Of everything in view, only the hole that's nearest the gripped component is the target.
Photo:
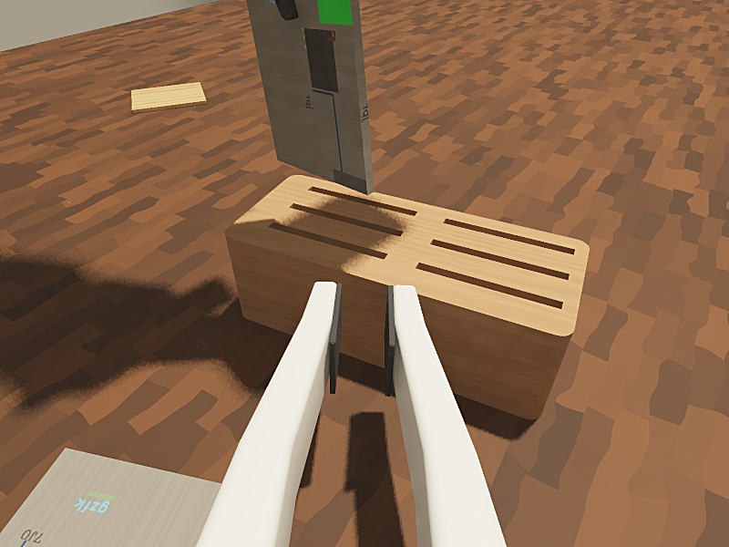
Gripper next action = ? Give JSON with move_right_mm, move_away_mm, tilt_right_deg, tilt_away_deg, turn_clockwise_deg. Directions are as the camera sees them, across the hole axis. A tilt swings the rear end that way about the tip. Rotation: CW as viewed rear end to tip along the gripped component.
{"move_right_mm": -0.1, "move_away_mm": -0.1, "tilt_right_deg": 4, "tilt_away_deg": -5, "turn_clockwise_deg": -22}
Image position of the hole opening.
(325, 239)
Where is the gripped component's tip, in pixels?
(321, 175)
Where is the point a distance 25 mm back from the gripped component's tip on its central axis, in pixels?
(312, 110)
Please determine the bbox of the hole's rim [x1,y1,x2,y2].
[267, 222, 388, 259]
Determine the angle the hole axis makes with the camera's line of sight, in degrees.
54.4
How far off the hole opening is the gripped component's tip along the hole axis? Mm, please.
31.0 mm
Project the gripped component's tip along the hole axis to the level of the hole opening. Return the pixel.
(325, 239)
